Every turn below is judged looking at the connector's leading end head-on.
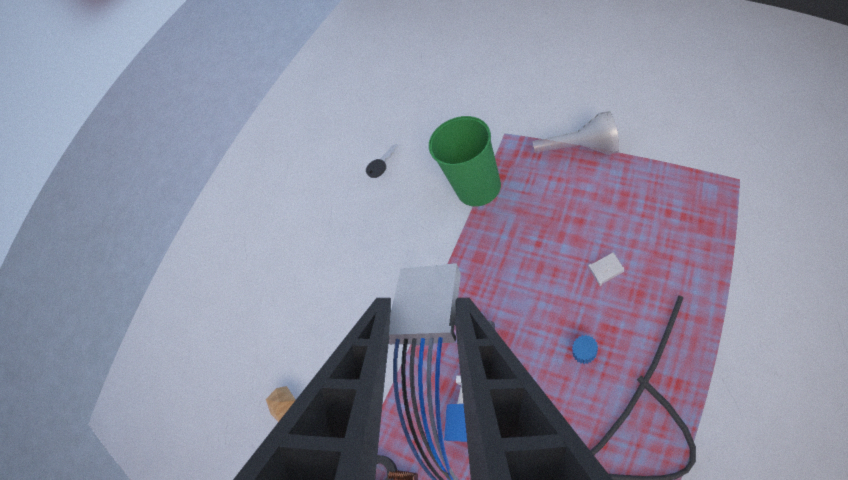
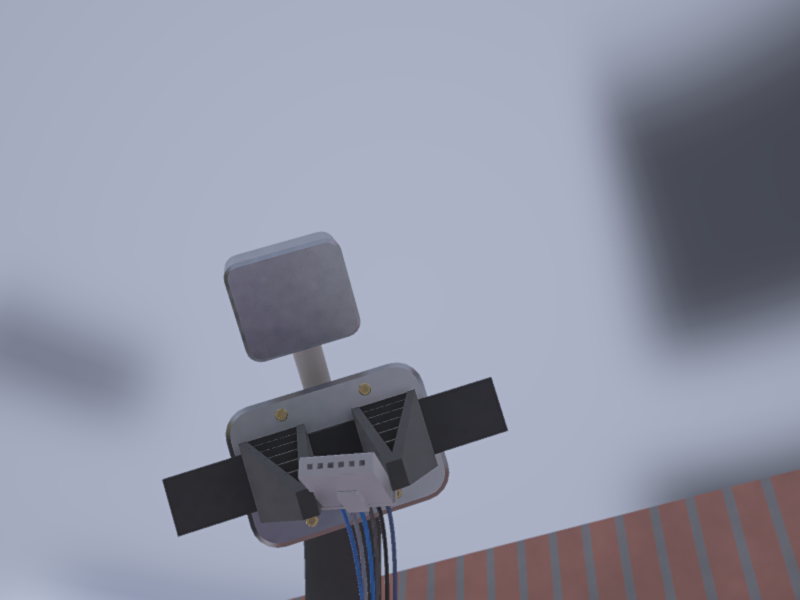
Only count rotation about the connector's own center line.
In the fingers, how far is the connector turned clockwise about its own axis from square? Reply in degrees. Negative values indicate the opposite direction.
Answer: 17.7
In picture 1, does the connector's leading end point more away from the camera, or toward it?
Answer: away
